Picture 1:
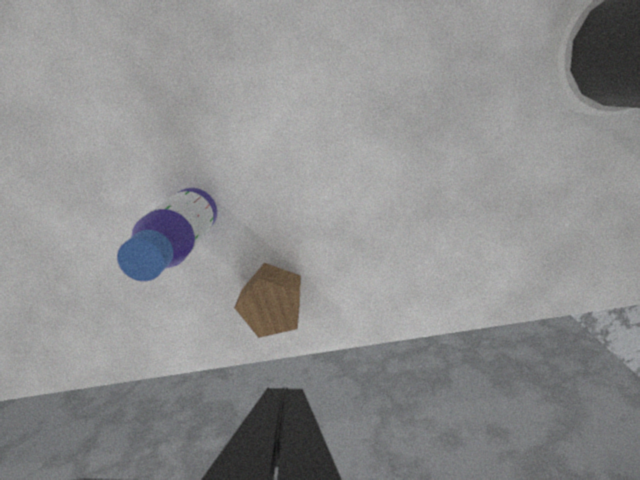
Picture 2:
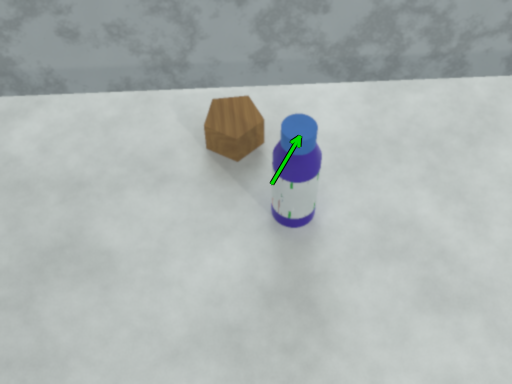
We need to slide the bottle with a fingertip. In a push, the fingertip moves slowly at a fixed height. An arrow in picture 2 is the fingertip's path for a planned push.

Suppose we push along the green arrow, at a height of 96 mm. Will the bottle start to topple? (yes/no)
yes
